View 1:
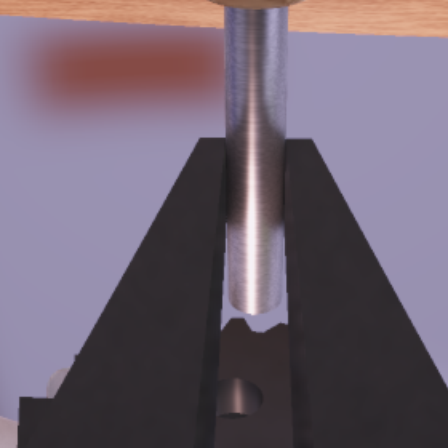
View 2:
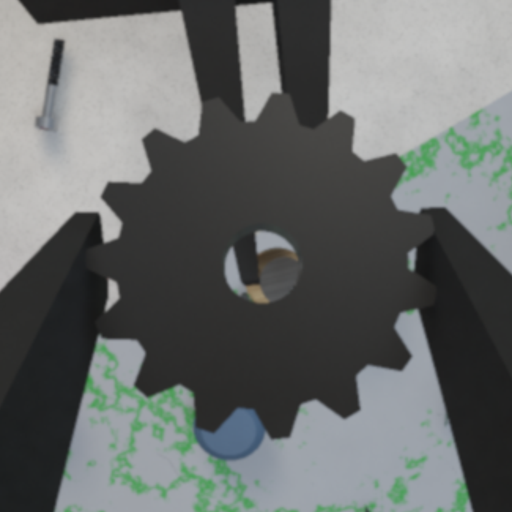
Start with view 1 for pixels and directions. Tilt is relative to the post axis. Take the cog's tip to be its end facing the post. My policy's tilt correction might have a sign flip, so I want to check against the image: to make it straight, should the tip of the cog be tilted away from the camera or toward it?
The tip should be tilted toward the camera.

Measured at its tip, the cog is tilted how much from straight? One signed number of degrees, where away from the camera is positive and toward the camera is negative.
+4°

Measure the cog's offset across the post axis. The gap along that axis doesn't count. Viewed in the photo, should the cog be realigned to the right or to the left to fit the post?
Right

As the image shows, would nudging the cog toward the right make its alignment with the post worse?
No

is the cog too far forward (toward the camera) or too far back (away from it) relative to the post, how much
too far forward, 3 mm
